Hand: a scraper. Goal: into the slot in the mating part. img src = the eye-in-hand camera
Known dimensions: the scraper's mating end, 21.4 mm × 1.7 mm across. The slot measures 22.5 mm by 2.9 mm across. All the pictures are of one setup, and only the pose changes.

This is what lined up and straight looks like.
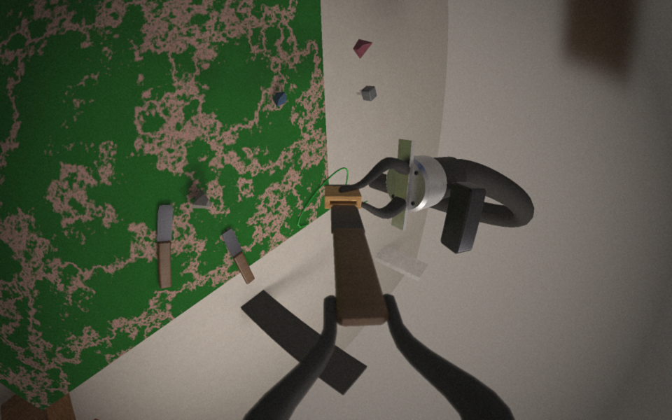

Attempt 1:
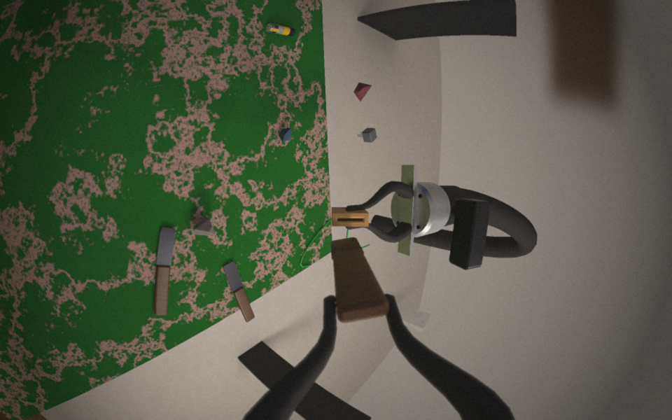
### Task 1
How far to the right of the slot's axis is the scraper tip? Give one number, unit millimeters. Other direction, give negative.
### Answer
-6.3
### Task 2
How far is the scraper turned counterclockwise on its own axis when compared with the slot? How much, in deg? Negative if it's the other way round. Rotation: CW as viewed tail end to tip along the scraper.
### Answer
10
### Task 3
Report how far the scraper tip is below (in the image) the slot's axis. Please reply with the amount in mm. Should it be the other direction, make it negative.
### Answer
16.4
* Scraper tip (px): (343, 239)
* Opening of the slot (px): (350, 219)
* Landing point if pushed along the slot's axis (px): (343, 238)
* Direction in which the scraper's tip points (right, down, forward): [-0.03, -0.08, 1.00]
